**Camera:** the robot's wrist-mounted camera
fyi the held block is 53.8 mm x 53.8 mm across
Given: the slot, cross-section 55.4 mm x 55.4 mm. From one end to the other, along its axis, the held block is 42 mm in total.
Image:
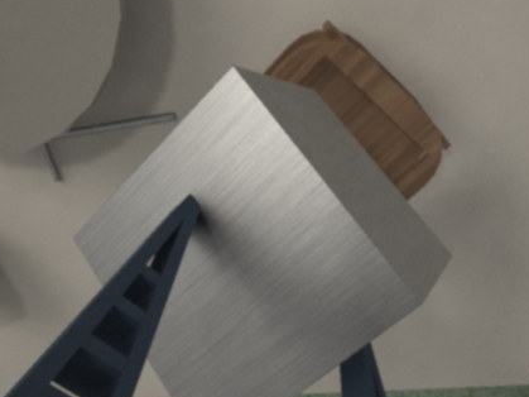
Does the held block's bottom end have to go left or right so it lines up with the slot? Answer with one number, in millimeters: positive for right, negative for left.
8.4

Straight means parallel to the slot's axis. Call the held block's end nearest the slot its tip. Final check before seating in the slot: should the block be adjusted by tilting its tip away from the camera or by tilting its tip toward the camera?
It should be adjusted by tilting its tip 25° toward the camera.

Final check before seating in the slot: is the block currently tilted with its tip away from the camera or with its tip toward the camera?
It is tilted with its tip 25° away from the camera.

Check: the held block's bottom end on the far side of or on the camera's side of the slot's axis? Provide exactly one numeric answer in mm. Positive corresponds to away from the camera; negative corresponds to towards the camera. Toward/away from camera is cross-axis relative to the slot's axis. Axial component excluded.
-5.0

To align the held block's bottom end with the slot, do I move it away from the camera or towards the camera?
away

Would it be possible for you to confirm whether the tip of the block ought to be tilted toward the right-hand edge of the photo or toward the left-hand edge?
It ought to be tilted toward the left-hand edge.

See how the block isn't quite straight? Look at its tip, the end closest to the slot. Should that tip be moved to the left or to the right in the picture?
Left

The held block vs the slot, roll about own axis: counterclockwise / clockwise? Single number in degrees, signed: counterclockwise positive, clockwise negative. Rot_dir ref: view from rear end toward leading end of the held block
-1

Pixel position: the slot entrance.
(326, 159)

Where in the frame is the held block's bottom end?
(305, 234)

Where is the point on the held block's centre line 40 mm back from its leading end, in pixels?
(225, 264)

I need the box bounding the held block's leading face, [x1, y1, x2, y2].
[186, 90, 452, 373]

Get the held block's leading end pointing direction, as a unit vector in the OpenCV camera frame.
[0.39, -0.02, 0.92]

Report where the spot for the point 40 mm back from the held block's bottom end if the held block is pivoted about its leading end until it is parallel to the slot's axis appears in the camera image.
(308, 345)

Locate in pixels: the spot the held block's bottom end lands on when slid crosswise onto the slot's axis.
(337, 247)

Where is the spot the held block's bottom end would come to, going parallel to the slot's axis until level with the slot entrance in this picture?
(302, 148)
